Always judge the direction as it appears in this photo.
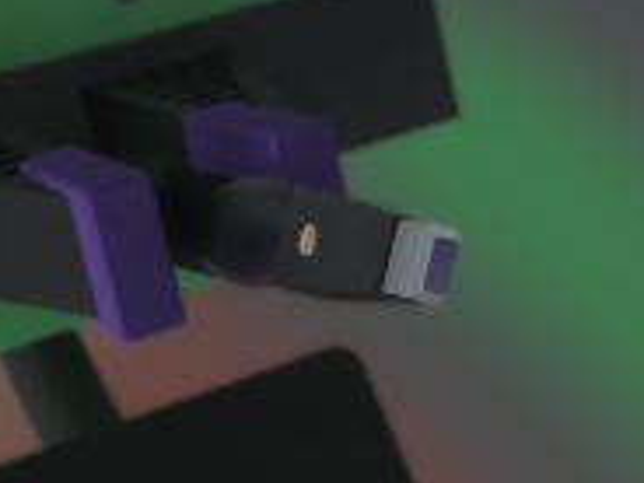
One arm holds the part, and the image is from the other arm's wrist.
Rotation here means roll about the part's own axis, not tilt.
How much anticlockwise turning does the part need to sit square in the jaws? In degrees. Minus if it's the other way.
31
